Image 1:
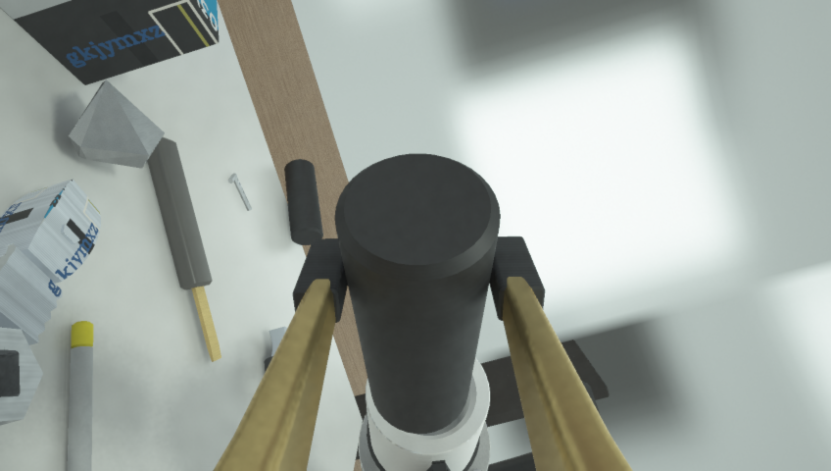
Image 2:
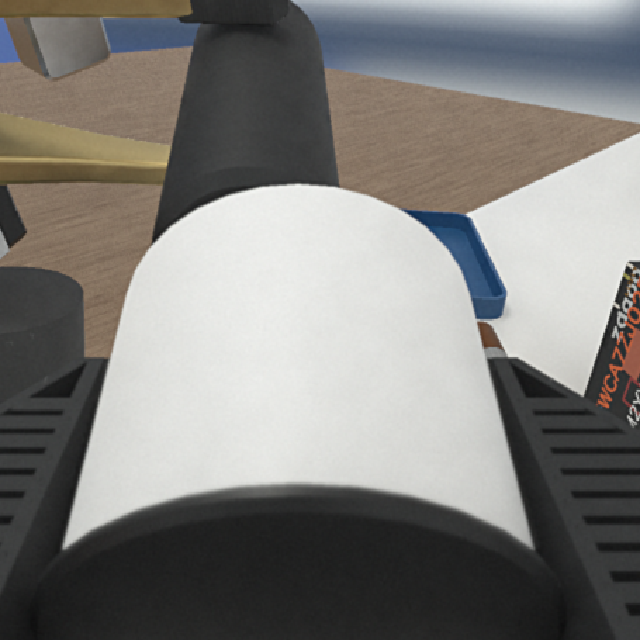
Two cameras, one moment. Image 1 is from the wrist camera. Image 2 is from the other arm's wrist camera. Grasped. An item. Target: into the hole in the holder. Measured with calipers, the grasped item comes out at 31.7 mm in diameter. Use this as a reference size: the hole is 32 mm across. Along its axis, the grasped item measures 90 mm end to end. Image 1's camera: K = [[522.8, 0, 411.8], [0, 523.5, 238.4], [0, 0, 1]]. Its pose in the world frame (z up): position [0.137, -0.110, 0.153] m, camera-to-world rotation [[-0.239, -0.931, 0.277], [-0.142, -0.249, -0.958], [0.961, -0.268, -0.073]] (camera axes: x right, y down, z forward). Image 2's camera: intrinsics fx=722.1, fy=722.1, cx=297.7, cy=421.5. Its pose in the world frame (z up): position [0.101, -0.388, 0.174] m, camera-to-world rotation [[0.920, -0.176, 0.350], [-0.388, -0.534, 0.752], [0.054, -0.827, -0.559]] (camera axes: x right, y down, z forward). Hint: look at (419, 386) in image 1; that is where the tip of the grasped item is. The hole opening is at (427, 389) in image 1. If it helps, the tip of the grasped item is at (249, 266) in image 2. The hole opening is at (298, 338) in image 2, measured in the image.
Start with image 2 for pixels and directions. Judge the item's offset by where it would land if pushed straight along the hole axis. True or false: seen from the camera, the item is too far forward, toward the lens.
False
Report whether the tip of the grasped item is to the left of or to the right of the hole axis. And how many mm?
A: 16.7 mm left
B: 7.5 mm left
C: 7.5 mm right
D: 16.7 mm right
B
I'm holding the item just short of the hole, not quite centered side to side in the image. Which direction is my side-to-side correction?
Rightward.
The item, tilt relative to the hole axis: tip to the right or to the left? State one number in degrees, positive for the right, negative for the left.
+1
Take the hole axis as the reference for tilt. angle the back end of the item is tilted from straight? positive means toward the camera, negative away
-2°
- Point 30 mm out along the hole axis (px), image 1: (431, 352)
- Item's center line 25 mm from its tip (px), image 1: (419, 352)
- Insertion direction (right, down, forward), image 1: [-0.02, 0.63, 0.78]
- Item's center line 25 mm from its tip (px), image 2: (252, 188)
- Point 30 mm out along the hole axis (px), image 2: (298, 214)
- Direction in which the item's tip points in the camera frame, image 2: [0.02, 0.72, -0.70]
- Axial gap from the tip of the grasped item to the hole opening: 22.5 mm
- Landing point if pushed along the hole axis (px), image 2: (242, 363)
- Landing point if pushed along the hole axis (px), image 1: (417, 411)
